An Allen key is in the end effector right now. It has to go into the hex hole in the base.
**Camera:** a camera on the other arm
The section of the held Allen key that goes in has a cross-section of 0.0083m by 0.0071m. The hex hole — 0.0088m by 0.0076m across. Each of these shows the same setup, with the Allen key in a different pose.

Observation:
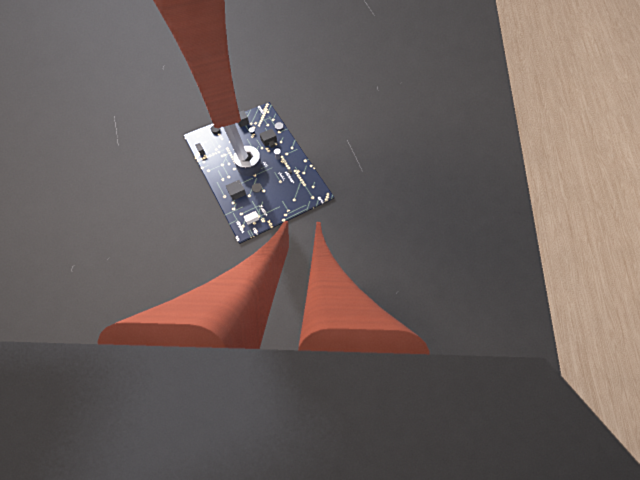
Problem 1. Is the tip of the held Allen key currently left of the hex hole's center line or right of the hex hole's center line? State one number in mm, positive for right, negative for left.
-2.7

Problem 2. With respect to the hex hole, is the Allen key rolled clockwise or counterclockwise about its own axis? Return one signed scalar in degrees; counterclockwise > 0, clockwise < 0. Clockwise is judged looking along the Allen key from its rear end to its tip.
-2.9

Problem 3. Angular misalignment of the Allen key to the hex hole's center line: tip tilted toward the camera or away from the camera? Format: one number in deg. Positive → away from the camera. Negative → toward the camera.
8.5
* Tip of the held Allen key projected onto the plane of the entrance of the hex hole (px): (242,156)
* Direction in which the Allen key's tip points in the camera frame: [0.00, 0.26, 0.96]

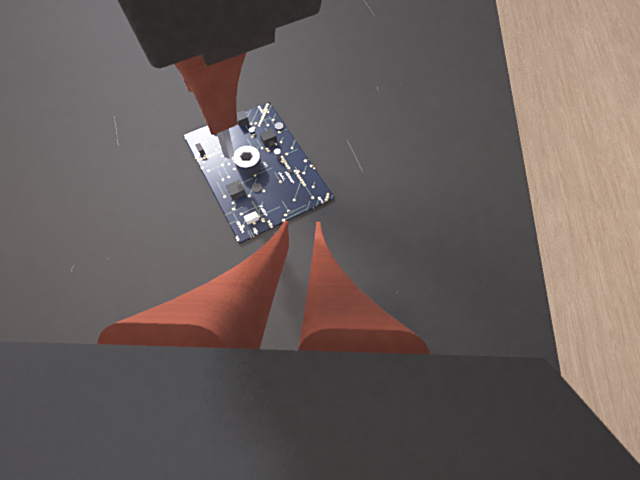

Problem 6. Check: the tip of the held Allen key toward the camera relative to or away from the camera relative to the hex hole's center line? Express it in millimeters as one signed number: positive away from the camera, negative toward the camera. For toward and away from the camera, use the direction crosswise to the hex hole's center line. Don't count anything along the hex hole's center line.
-2.5

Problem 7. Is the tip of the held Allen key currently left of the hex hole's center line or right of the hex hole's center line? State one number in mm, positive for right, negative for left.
-10.8

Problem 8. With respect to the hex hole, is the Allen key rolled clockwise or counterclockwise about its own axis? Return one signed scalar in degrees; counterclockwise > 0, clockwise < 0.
-14.9

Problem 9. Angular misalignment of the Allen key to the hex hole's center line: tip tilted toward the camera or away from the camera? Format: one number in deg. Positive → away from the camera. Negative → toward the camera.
18.3
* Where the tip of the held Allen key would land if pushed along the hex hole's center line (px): (232,162)
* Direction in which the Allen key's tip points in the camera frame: [-0.16, 0.14, 0.98]

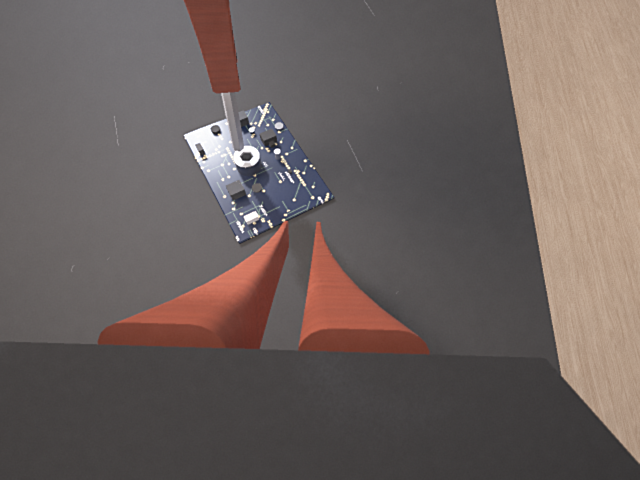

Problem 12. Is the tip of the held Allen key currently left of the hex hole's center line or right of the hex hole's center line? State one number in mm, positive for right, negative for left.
-3.7

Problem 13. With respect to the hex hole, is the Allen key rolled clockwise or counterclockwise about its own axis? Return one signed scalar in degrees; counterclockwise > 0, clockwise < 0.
-3.3

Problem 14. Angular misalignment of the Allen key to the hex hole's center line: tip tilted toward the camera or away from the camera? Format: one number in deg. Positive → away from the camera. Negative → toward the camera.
-7.5
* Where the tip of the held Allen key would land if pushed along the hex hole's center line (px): (240,156)
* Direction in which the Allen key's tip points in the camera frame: [-0.06, 0.55, 0.83]

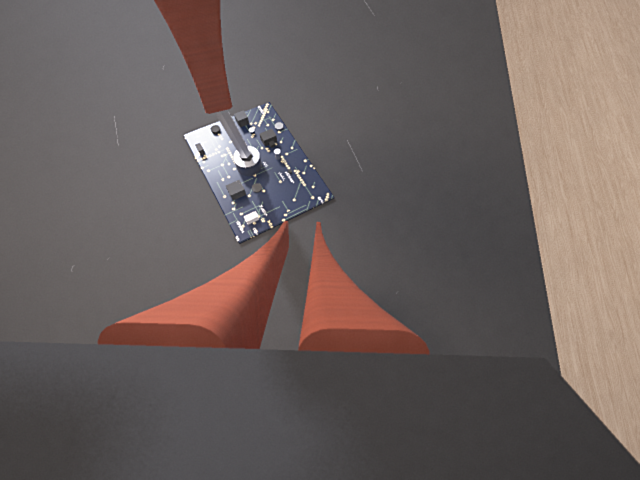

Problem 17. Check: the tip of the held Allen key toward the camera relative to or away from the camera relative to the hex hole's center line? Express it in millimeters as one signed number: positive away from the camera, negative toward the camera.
-0.1

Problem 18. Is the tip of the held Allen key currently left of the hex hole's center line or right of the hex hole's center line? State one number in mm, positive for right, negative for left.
-0.2

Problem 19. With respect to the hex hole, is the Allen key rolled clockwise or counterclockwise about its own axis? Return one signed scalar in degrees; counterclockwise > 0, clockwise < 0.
-8.5
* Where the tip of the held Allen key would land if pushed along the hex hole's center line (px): (246,156)
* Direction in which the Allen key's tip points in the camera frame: [0.15, 0.39, 0.91]

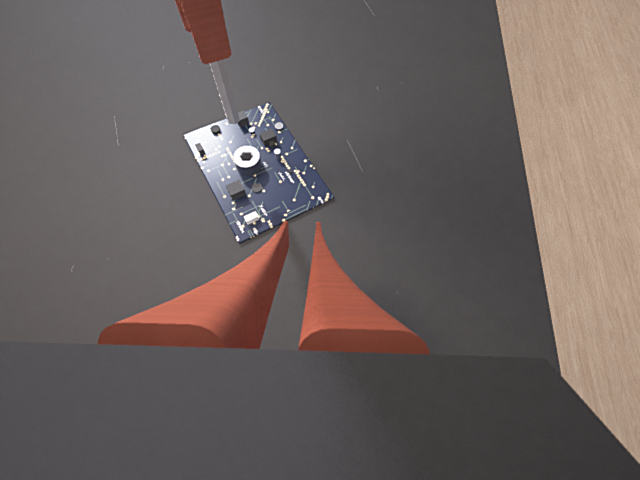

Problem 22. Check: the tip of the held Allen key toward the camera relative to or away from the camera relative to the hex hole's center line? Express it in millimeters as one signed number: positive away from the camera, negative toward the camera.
4.9

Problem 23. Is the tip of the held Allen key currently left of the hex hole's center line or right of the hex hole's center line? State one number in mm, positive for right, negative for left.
-1.5

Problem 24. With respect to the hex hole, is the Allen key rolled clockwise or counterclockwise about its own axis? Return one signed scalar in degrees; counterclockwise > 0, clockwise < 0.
-7.3

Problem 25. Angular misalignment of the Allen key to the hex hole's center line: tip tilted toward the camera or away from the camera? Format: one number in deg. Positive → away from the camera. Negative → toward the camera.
0.0
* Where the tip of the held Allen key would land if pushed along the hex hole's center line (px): (242,151)
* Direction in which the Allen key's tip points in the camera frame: [-0.02, 0.42, 0.91]

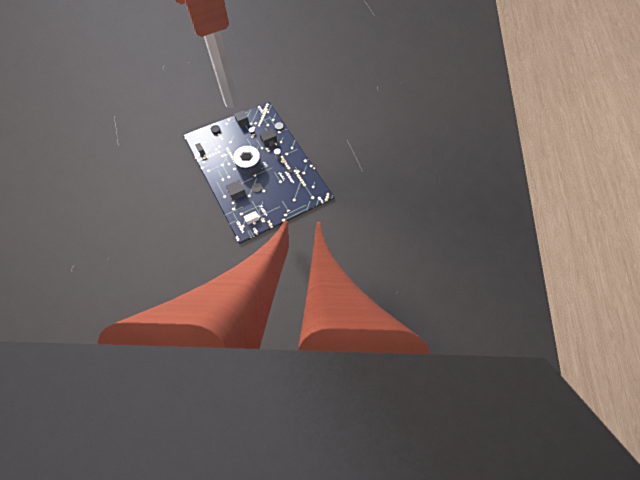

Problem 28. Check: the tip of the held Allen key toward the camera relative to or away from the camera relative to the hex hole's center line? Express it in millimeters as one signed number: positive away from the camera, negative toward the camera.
0.0

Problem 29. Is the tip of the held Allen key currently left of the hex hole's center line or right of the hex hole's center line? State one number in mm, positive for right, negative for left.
0.0

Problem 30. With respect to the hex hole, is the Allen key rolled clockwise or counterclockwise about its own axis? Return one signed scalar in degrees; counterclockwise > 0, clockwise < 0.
0.0

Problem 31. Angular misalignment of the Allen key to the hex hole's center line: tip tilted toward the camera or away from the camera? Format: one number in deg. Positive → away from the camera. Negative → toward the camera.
0.0
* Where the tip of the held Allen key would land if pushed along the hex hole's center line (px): (246,156)
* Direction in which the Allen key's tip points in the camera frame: [-0.02, 0.42, 0.91]

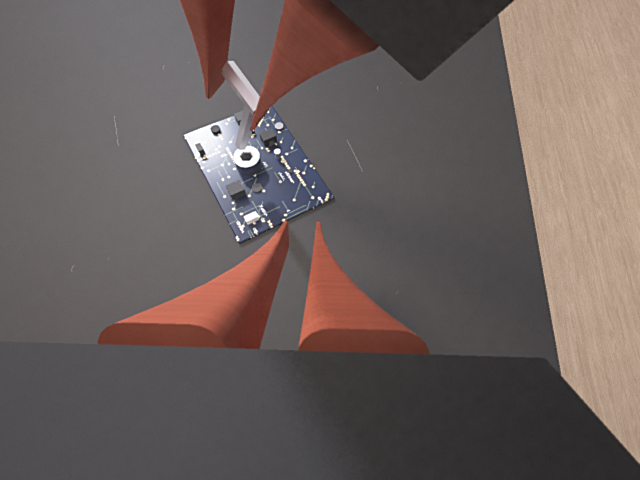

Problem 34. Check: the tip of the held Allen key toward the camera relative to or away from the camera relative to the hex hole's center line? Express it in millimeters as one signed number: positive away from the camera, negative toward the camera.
-3.2

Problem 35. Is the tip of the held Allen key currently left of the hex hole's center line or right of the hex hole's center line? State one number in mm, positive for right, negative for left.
-1.3

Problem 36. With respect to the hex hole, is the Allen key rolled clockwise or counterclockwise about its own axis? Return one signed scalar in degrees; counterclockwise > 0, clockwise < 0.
13.3

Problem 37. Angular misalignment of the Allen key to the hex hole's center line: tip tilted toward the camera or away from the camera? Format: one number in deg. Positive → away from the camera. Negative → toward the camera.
23.6
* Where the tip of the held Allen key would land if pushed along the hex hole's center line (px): (245,160)
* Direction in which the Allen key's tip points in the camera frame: [-0.33, 0.09, 0.94]
